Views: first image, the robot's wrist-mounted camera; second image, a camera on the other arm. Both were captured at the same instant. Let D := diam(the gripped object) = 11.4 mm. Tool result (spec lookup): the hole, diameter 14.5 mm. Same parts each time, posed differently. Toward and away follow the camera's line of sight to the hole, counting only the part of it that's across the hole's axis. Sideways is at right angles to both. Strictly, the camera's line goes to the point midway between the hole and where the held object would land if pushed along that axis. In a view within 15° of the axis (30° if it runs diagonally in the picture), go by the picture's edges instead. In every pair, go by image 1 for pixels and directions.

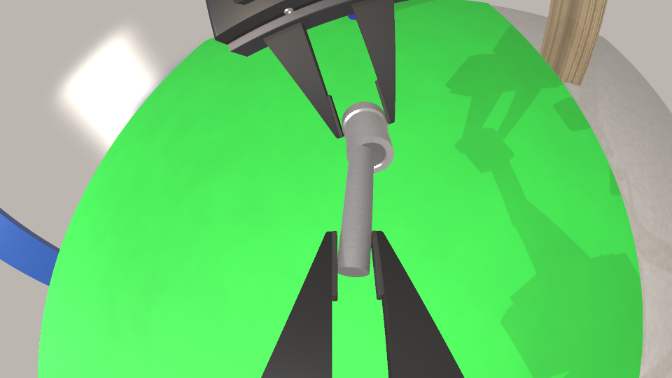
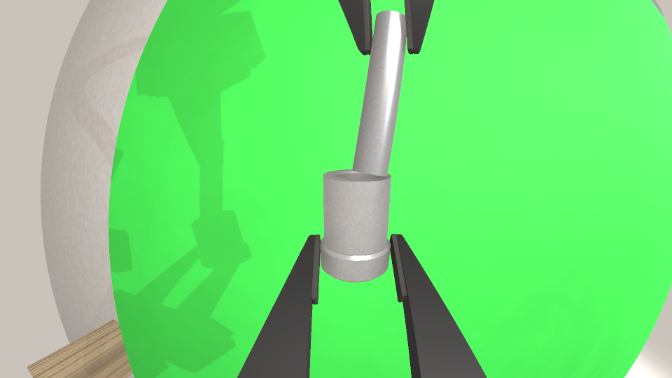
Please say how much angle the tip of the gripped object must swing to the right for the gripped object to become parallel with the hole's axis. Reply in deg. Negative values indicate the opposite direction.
-8.3

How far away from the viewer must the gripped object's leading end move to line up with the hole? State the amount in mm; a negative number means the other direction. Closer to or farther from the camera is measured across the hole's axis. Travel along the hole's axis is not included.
2.7

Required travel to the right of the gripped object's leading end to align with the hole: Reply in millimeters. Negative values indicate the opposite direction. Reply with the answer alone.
4.1

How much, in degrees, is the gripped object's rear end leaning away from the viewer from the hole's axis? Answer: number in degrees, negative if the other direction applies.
5.9

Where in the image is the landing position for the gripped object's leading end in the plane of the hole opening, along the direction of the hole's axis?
(361, 153)

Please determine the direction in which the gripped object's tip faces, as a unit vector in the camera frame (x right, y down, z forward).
[0.11, -0.80, 0.59]

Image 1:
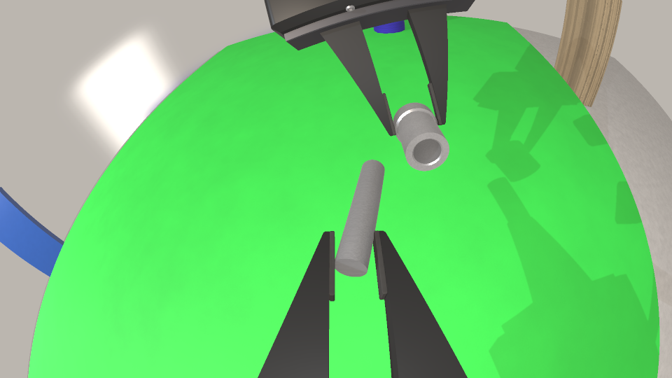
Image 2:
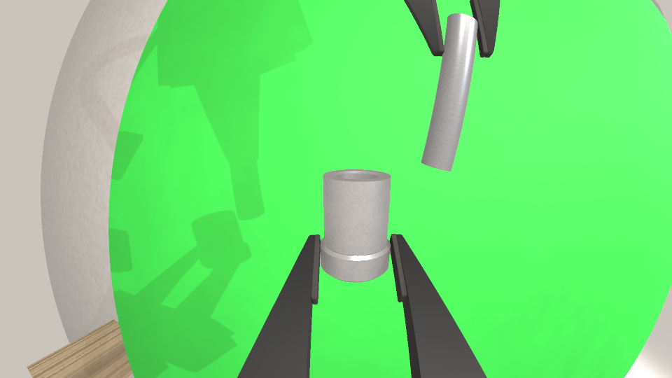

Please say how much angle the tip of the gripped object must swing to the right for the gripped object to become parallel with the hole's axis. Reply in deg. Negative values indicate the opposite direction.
-10.0

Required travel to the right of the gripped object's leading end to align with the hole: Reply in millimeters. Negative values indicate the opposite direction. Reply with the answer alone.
28.3

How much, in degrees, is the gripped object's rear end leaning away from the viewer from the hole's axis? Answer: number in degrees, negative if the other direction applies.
-4.7

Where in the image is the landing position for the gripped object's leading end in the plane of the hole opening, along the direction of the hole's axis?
(372, 165)

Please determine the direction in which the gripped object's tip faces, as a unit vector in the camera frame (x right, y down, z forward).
[0.24, -0.64, 0.73]

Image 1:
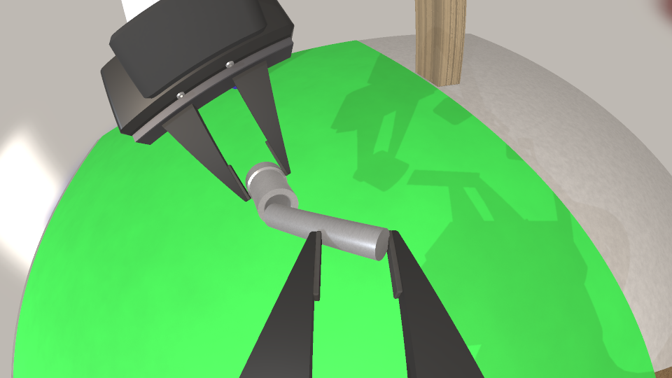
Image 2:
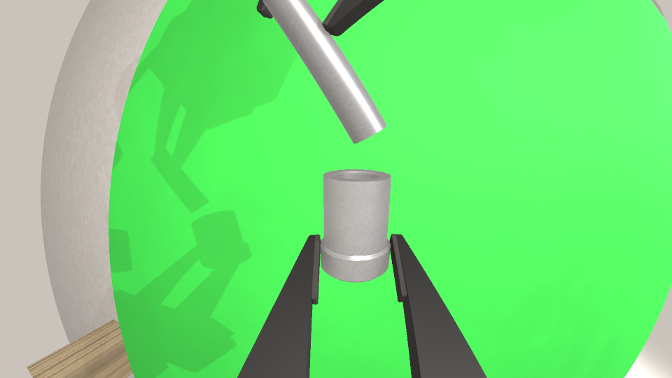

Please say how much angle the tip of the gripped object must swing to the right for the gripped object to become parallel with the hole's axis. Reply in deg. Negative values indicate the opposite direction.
30.3

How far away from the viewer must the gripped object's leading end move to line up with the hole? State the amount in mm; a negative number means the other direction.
7.1

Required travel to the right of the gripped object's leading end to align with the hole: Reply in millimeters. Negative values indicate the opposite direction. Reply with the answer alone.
4.1

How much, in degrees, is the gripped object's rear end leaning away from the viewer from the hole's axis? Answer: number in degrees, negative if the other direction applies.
-5.7

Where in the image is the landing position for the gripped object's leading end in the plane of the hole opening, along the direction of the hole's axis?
(266, 200)

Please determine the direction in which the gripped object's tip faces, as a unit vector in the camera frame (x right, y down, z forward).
[-0.81, -0.11, 0.57]

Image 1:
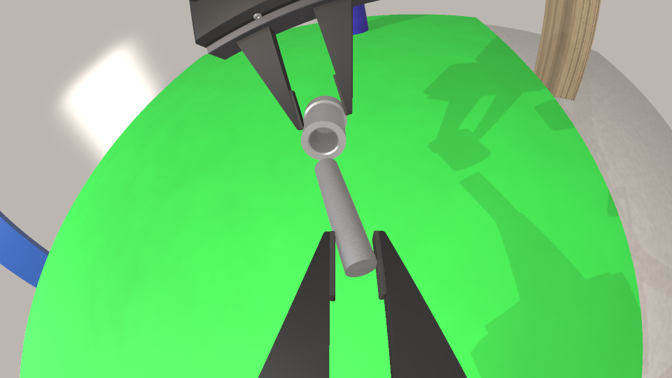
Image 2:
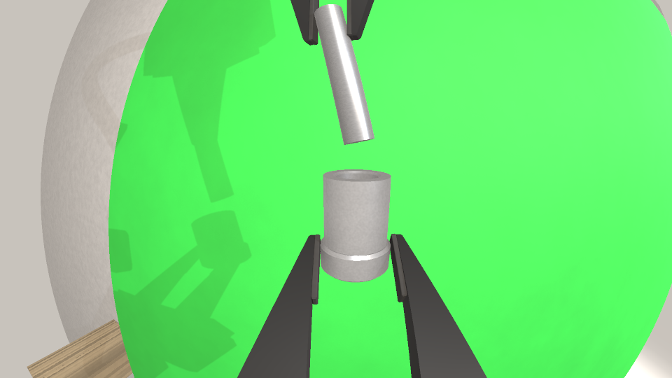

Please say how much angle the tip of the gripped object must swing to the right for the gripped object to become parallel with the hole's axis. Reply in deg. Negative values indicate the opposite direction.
13.4

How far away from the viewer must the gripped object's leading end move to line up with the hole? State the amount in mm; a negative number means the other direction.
-8.3

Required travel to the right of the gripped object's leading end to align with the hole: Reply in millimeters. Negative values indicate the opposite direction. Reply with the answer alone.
-2.1

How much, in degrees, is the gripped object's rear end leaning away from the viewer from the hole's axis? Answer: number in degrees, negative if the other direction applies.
0.8

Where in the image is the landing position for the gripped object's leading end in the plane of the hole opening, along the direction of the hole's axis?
(326, 155)

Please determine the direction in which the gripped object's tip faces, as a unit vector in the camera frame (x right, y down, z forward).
[-0.24, -0.66, 0.71]

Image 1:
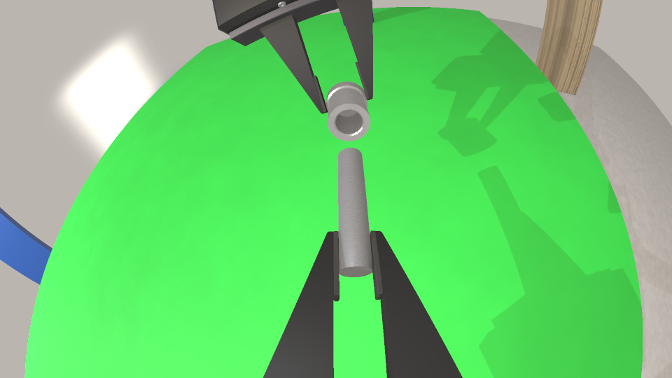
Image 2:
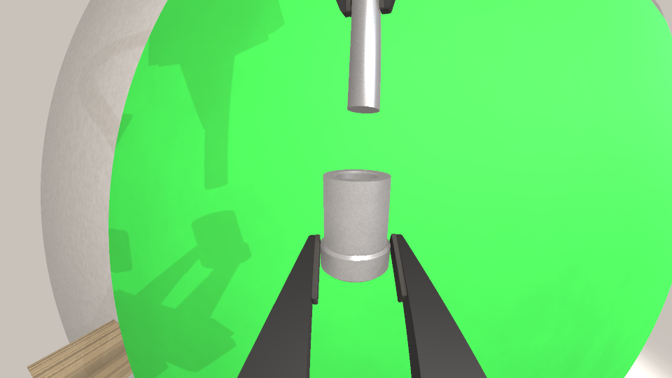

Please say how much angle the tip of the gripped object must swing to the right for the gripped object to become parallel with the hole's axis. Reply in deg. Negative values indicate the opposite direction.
-1.3

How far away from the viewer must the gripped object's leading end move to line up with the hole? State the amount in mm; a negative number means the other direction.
-6.2

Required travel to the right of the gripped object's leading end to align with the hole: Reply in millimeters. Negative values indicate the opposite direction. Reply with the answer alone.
1.3

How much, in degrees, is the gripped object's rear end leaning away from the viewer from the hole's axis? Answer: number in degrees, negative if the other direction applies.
8.2

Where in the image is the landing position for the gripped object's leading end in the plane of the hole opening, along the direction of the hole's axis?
(347, 133)

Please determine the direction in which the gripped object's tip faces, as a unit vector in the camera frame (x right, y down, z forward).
[0.00, -0.78, 0.63]

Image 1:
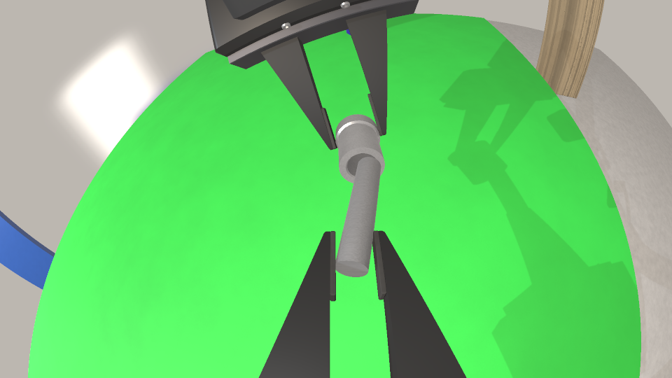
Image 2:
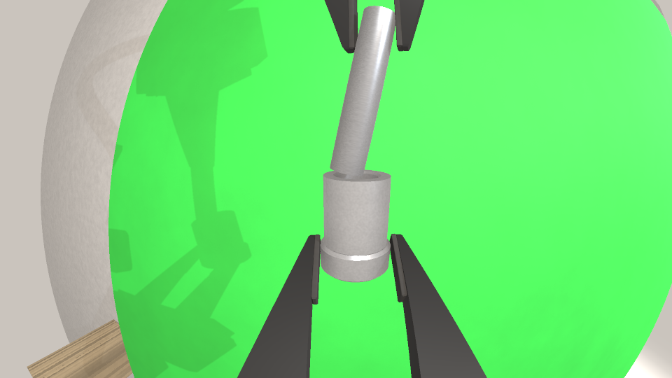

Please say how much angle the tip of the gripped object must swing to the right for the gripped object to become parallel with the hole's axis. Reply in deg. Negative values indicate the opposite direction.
-11.9

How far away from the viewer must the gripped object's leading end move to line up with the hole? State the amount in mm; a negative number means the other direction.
0.5

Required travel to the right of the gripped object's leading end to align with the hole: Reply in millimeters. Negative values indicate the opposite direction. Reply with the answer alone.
-3.5

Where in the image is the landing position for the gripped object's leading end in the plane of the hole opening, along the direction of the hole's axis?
(369, 164)

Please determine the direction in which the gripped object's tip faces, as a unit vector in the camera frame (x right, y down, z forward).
[0.20, -0.67, 0.71]
